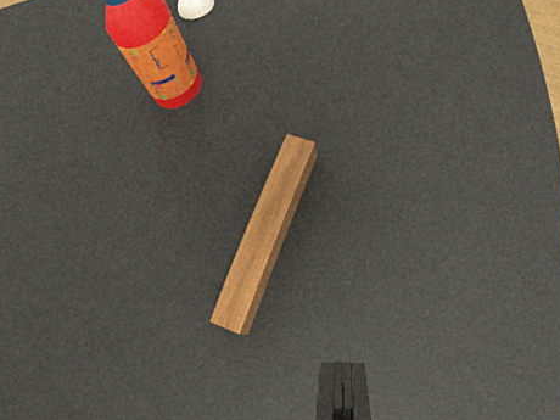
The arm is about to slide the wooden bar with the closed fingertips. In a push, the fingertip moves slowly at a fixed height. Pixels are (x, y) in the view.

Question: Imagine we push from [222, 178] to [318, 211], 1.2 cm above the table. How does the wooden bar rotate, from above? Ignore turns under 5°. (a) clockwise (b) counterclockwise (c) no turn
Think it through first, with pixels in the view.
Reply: In the view, it goes mostly right.
The center of mass is at [266, 232].
The push's line passes above the center of mass.
Pushing right, above the center of mass, turns it clockwise.
Answer: a
